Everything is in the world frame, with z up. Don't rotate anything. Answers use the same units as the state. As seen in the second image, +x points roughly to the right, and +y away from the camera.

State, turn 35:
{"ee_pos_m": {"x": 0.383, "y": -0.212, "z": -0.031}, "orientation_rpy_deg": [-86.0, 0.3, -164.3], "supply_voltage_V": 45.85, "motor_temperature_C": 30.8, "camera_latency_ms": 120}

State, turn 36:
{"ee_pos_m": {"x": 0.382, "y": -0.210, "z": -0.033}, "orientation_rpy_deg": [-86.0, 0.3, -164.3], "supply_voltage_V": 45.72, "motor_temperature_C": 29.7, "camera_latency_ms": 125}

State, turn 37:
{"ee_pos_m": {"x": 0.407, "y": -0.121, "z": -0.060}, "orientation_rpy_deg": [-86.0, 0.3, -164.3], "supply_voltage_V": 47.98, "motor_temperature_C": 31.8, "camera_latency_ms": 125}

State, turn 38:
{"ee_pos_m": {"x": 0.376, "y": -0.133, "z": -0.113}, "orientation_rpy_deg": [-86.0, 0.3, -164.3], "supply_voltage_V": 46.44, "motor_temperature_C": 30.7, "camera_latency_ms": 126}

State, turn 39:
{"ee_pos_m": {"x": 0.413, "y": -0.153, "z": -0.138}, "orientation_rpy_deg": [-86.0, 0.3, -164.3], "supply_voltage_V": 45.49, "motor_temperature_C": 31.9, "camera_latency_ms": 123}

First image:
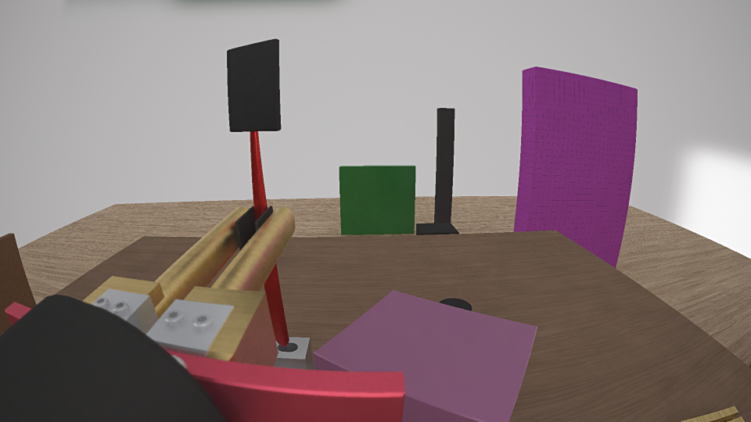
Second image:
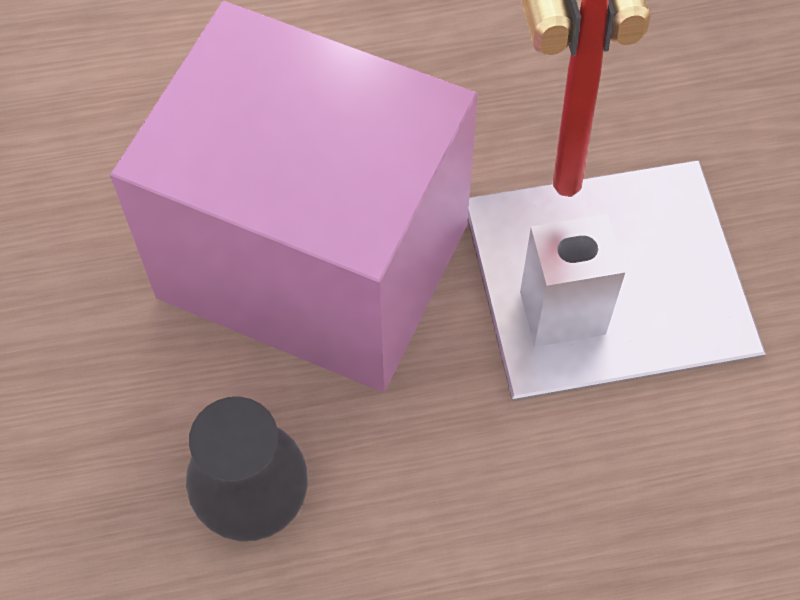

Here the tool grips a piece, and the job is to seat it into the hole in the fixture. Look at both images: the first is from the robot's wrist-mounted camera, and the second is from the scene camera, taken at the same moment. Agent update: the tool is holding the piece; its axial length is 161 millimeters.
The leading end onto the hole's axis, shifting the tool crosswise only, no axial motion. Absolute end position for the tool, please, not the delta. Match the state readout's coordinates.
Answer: {"x": 0.419, "y": -0.166, "z": -0.138}
